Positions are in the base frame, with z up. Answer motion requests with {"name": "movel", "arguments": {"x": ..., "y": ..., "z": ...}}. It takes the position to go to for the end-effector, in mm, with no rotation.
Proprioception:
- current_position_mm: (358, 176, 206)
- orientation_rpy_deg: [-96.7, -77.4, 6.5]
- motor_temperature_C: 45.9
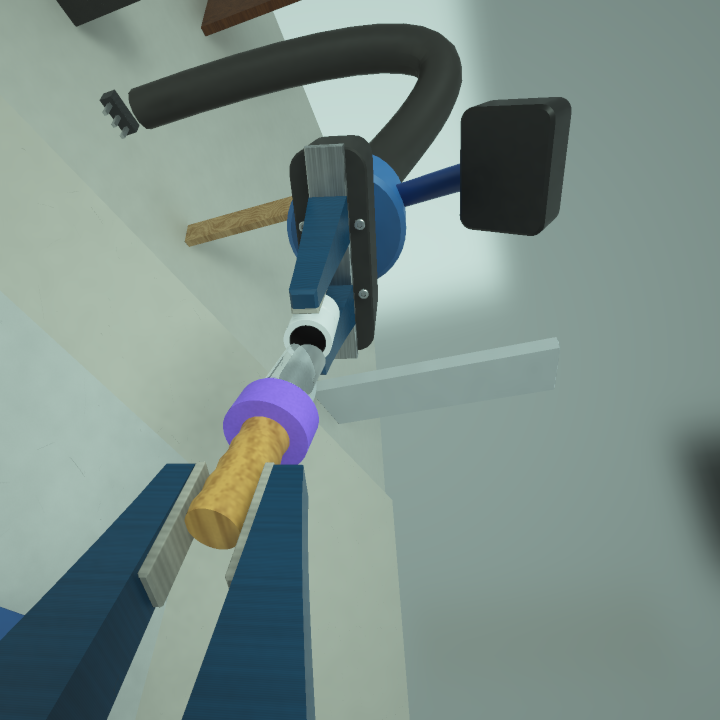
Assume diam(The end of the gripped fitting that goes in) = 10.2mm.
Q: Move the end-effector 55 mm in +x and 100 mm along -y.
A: {"name": "movel", "arguments": {"x": 413, "y": 76, "z": 206}}
